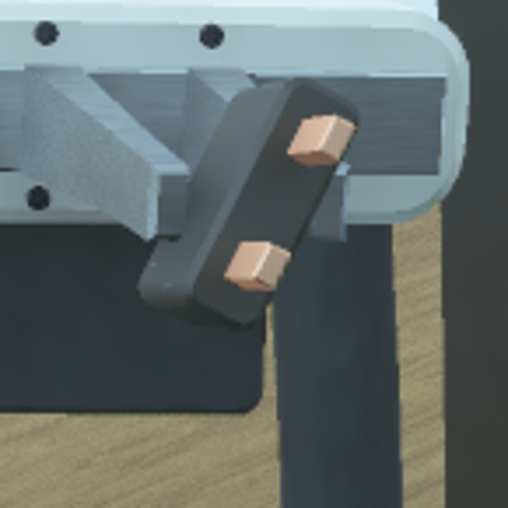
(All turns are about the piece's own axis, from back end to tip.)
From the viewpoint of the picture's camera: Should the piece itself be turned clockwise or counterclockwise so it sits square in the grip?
counterclockwise

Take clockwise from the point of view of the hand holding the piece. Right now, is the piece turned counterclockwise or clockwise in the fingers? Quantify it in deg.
27° counterclockwise

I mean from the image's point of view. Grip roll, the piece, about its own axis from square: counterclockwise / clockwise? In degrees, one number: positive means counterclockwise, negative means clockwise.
-27

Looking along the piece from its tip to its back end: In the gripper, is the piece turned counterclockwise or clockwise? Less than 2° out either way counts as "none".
clockwise

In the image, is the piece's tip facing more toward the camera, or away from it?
toward
